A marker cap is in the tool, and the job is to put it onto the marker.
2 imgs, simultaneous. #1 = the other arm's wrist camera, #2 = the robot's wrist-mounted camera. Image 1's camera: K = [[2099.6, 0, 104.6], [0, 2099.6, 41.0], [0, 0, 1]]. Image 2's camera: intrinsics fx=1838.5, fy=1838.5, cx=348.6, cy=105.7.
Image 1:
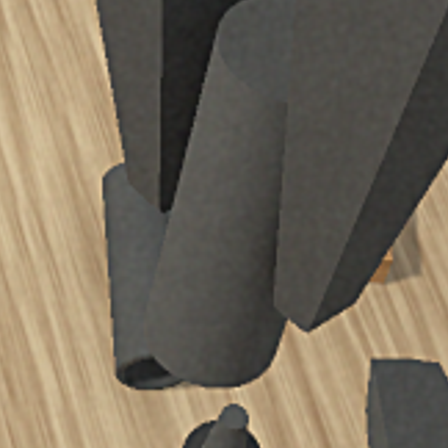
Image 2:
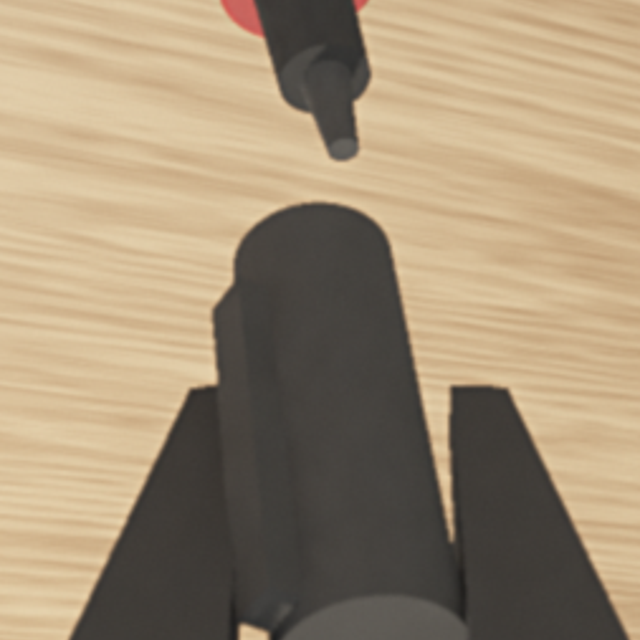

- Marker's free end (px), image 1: (234, 416)
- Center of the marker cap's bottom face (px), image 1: (210, 334)
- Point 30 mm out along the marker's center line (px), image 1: (284, 250)
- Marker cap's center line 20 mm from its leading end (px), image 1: (252, 191)
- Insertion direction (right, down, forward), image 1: [-0.09, 0.60, 0.79]
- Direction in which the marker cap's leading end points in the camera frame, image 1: [-0.14, 0.71, 0.69]
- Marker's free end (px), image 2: (343, 150)
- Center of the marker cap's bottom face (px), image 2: (312, 261)
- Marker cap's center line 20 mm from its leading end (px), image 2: (341, 452)
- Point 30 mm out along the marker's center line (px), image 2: (423, 450)
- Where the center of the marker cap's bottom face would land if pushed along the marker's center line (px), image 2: (290, 166)
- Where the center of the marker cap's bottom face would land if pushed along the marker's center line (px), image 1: (195, 389)
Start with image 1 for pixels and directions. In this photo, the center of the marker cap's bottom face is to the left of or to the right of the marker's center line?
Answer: Left
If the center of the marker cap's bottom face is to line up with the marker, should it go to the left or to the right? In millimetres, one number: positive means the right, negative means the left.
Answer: 4.2
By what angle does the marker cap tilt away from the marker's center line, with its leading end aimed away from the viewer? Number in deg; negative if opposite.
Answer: -9
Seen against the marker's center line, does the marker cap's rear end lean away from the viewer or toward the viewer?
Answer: Away
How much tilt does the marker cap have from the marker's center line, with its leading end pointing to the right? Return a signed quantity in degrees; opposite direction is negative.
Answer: -1
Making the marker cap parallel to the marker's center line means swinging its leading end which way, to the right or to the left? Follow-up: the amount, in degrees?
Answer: Right, 1 degree
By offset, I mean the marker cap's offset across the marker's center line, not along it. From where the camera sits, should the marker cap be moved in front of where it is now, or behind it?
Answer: in front
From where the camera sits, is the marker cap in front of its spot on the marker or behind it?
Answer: behind
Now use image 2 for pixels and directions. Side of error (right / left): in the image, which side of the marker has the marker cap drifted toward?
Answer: Left
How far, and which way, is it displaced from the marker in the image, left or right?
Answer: 4.5 mm left
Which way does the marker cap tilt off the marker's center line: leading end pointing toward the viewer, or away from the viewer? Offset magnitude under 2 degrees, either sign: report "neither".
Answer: Away
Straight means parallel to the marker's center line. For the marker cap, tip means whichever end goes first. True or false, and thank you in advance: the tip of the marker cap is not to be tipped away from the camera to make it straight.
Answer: True
